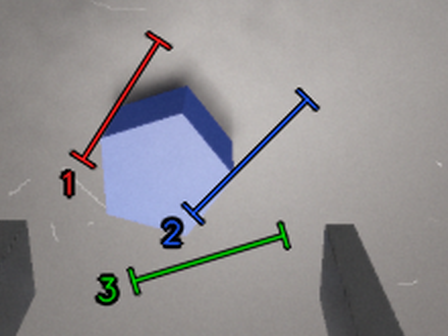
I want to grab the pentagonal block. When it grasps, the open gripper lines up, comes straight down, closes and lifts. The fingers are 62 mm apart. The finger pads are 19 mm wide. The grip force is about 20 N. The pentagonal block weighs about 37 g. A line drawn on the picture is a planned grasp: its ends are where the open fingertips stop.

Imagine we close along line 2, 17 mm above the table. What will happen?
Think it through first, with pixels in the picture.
Open fingertips: (193, 213) and (307, 99)
Way in: a finger hits the pentagonal block at (172, 213).
Answer: A finger hits the pentagonal block on the way in.
